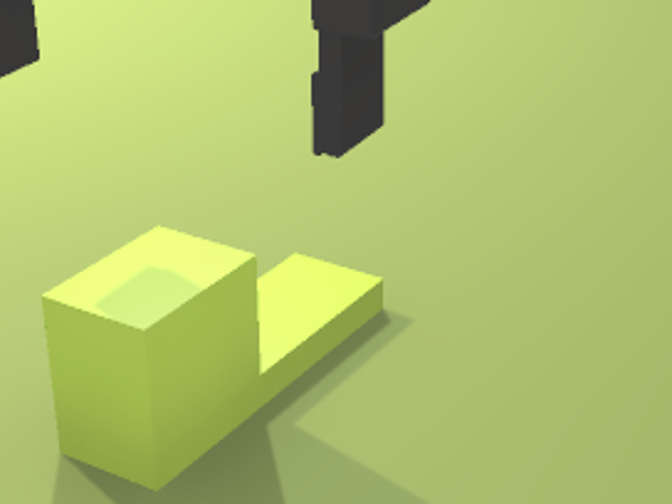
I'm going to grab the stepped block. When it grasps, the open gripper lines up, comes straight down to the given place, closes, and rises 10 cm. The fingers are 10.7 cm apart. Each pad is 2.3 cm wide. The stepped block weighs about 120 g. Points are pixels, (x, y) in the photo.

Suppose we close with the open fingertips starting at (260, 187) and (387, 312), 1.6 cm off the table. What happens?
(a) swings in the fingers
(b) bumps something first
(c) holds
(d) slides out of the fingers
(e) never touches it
e
